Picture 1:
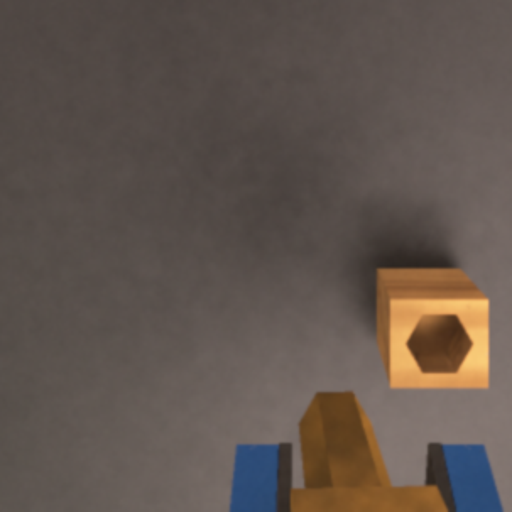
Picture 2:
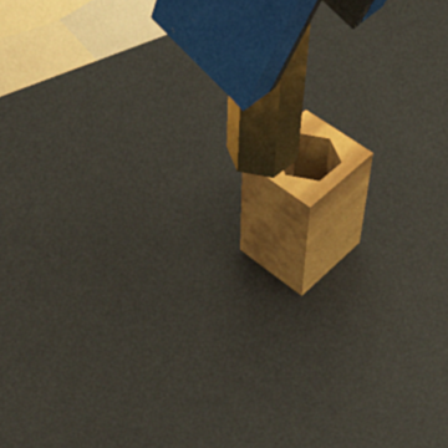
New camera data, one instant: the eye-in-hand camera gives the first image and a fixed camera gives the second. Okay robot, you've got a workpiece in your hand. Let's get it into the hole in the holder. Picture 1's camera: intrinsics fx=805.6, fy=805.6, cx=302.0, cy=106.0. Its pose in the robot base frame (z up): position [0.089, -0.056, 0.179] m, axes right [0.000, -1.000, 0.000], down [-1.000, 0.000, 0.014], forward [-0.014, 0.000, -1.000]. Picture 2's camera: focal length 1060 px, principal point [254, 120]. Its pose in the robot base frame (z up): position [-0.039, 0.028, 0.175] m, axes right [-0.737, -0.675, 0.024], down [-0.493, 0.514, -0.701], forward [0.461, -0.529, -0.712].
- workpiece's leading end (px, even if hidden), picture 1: [334, 422]
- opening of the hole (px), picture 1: [439, 343]
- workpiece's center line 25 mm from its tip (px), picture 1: [350, 495]
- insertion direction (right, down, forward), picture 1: [0.00, -0.01, 1.00]
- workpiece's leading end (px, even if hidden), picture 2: [262, 155]
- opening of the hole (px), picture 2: [308, 156]
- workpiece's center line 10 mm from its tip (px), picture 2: [264, 109]
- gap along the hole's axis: 21.3 mm
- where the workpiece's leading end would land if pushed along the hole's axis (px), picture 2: [258, 236]
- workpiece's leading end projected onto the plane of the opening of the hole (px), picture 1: [330, 376]
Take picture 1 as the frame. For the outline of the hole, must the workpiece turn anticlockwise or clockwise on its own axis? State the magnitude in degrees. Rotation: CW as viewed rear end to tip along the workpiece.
0°
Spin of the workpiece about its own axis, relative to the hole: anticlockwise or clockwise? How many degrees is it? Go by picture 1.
0°
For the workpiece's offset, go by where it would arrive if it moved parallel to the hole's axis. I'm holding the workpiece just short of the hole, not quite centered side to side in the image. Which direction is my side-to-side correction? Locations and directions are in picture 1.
Rightward.
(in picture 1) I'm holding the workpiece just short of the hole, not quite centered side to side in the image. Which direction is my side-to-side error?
Leftward.
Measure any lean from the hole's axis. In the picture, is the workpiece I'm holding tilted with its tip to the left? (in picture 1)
Yes
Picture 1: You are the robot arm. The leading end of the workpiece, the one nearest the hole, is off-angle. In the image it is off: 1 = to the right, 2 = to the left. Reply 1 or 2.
2
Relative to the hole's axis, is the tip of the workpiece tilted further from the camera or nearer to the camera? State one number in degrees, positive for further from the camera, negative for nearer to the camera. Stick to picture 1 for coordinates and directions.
0
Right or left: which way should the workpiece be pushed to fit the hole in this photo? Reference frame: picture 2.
It should be pushed to the right.
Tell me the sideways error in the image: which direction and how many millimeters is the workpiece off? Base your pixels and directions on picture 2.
Left, 8.0 mm
